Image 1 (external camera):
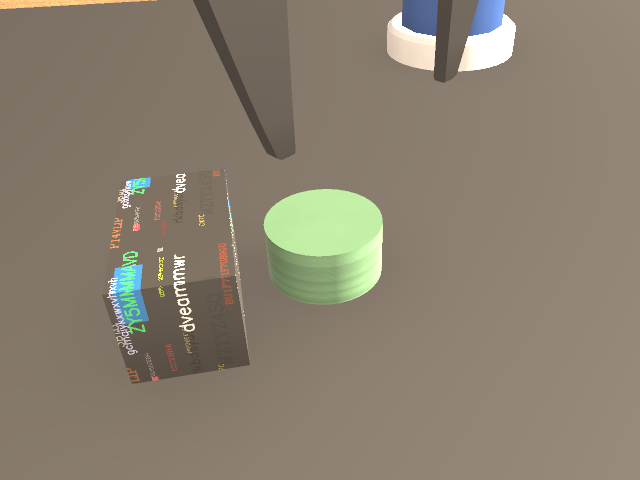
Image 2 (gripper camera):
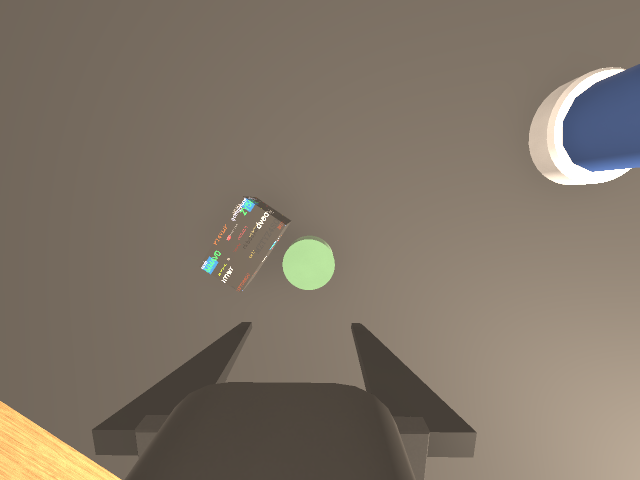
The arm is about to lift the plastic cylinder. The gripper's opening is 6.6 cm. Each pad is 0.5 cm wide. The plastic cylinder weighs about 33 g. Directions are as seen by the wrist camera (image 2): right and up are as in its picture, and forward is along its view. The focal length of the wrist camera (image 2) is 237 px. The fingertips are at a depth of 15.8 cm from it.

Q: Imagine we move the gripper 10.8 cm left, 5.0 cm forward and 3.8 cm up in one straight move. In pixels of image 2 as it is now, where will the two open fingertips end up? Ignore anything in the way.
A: (145, 261) and (221, 262)

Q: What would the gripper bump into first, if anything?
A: The box

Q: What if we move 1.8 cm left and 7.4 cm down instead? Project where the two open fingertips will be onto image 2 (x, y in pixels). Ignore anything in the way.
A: (225, 435) and (324, 436)

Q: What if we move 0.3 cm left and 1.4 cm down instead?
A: (248, 346) and (347, 347)

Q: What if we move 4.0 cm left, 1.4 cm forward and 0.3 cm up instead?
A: (202, 313) and (293, 314)

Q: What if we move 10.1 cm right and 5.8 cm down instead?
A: (404, 412) and (503, 413)
